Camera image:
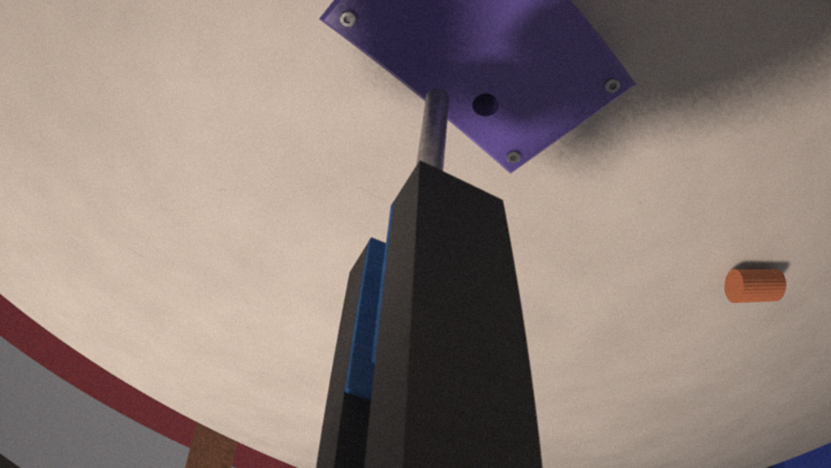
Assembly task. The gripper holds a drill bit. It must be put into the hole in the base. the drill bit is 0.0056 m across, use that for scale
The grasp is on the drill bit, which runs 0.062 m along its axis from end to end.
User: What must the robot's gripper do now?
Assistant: Tilt the drill bit's rear end 3° right and 7° to the near side, pivoting on its leading end. Shift the drill bit 11.8 mm right and 7.5 mm to the far side. Then push it straight in.

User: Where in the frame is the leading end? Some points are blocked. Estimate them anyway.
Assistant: [437, 96]

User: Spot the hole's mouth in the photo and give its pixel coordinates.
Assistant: [485, 105]

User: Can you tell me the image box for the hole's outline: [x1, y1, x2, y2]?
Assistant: [472, 93, 498, 116]

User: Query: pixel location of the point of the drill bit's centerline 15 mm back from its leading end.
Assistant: [433, 137]

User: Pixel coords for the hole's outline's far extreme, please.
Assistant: [485, 116]

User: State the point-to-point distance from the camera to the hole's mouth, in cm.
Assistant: 11.7 cm

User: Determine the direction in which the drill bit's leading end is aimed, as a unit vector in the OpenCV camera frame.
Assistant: [0.10, -0.81, 0.58]

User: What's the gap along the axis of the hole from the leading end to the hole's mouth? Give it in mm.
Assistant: 7.9 mm

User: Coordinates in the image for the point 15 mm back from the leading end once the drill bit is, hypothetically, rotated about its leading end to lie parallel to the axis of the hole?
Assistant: [436, 130]
